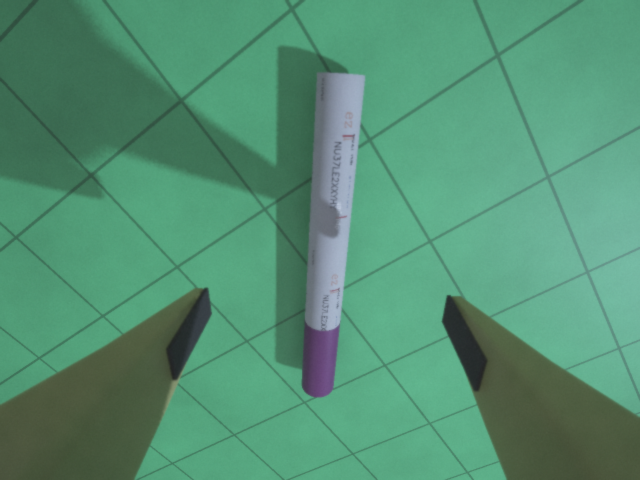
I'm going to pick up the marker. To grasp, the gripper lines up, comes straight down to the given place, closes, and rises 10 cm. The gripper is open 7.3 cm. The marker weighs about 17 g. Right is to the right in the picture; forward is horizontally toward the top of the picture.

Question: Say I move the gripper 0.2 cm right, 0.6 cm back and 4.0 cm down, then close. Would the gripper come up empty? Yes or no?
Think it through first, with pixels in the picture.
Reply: Open fingertips: [246, 260] and [418, 265]
Their height above the table: 0.6 cm
Way in: clear.
The fingers overlap it by 1.1 cm from their tips.
Width at the pads: 1.5 cm
Once gripped, the pads press on it head-on.
Weight: about 17 g
Center of mass: [327, 261], 0.2 cm horizontally from the middle of where it's gripped
The pads can hold that.
Answer: No

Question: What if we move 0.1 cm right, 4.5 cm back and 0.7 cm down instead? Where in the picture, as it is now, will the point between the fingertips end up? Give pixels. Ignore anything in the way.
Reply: [329, 391]
